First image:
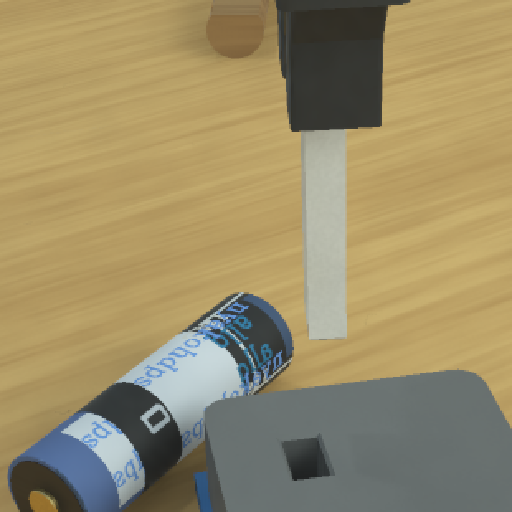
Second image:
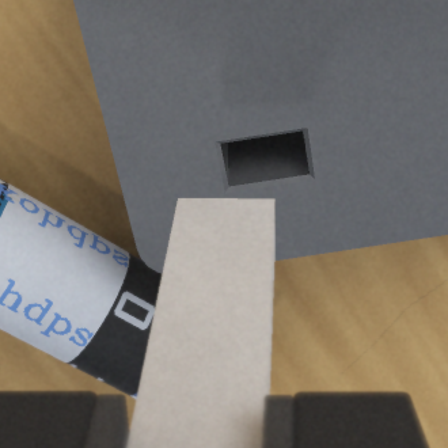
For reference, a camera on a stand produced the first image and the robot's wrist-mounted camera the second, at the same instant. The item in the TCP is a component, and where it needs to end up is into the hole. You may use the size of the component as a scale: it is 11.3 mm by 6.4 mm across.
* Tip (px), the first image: [325, 325]
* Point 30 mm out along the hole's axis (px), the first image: [304, 315]
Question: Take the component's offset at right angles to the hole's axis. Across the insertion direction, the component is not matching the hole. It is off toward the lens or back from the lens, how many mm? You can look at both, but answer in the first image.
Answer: Back from the lens, 5.7 mm.
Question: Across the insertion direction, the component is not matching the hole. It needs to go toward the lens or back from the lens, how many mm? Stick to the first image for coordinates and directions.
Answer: Toward the lens, 5.7 mm.
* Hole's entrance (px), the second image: [265, 161]
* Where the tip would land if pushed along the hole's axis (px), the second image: [226, 136]
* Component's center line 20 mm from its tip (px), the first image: [323, 219]
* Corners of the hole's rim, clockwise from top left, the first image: [280, 439], [317, 434], [331, 473], [293, 478]
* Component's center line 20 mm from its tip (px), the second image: [216, 314]
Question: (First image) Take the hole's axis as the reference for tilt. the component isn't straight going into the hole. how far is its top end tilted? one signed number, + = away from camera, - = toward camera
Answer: +4°
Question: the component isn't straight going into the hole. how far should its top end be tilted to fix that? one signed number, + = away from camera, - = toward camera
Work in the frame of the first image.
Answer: -4°
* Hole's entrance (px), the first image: [305, 455]
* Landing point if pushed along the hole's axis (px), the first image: [324, 436]
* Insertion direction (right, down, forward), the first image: [0.05, 0.81, 0.59]
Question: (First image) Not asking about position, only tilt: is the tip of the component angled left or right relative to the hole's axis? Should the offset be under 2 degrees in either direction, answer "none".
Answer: none
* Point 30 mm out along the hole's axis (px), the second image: [275, 271]
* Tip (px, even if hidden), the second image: [227, 220]
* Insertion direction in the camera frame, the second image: [-0.06, -0.54, 0.84]
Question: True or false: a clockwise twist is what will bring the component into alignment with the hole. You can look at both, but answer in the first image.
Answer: False
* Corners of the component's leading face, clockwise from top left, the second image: [183, 200], [269, 200], [270, 239], [186, 239]
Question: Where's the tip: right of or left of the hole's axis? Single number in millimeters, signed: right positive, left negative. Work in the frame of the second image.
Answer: -5.3
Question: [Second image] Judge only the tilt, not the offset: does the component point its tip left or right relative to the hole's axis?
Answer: Right
